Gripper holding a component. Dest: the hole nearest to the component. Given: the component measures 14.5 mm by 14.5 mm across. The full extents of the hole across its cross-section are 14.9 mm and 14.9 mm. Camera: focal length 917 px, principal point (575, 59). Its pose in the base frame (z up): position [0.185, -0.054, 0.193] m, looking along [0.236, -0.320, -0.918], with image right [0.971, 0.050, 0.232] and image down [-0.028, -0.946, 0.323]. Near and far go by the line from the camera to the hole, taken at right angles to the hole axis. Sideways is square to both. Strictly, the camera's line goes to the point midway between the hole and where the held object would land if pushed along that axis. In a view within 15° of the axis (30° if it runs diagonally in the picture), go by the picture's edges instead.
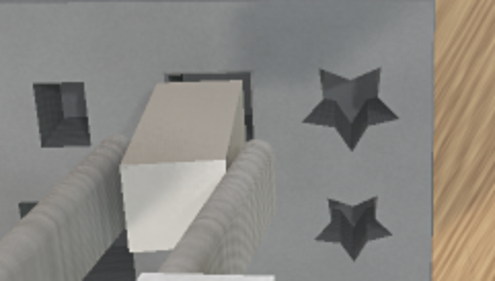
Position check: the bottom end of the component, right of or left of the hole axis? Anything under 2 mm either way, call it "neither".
neither
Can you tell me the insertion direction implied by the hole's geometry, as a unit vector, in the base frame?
[0.00, 0.00, -1.00]
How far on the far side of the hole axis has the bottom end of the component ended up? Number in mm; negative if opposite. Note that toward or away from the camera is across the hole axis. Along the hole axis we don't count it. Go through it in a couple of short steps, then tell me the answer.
Tip at (202, 118), hole at (211, 110)
Gap along the axis ≈ 10.3 mm
Pushed straight in, it lands at (210, 98)
Its miss has a component of 11.6 px towards the camera
Scale that way ≈ 4.77 px/mm
Offset = 11.6 / 4.77 = 2.4 mm
Answer: -2.4
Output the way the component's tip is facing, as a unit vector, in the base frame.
[-0.03, 0.00, -1.00]
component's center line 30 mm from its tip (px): (181, 191)
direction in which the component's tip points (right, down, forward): [-0.26, -0.32, 0.91]
